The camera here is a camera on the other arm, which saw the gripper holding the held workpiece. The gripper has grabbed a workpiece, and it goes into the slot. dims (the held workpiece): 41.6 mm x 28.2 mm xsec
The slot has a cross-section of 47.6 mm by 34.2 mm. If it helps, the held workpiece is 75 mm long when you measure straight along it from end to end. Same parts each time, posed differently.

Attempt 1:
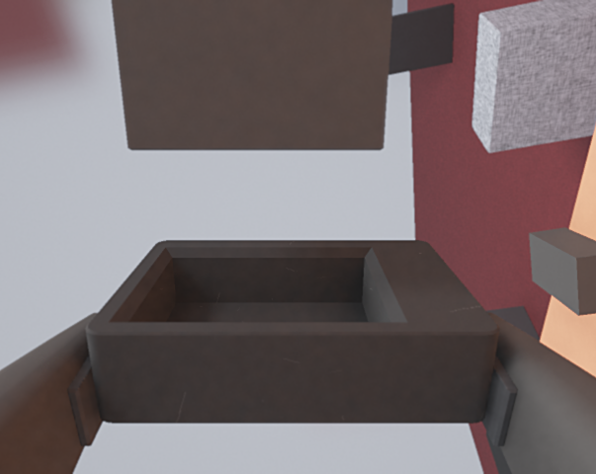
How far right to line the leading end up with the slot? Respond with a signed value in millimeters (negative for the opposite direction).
0.0
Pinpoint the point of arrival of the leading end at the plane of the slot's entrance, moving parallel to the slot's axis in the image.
(264, 277)

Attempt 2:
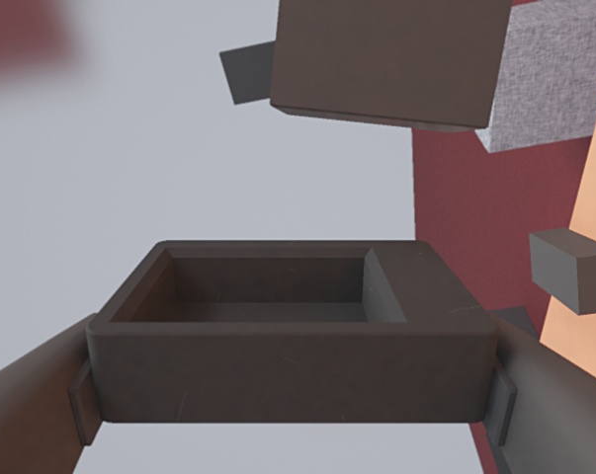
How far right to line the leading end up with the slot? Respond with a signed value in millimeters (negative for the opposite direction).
-22.5
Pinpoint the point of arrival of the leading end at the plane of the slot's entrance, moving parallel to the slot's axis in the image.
(364, 253)

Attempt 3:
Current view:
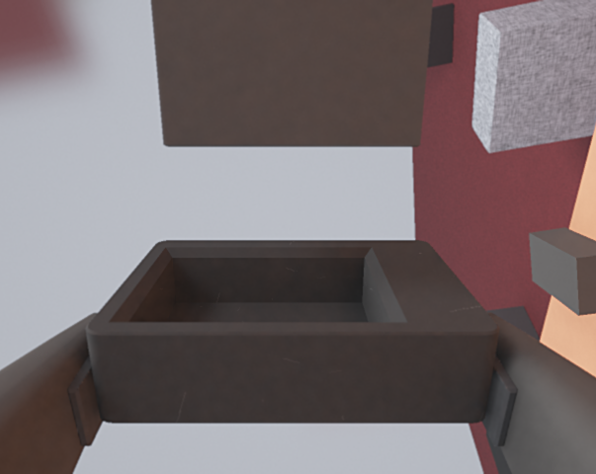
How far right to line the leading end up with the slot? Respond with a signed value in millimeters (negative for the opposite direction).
-5.9
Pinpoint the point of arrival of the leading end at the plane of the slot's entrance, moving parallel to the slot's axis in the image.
(292, 277)
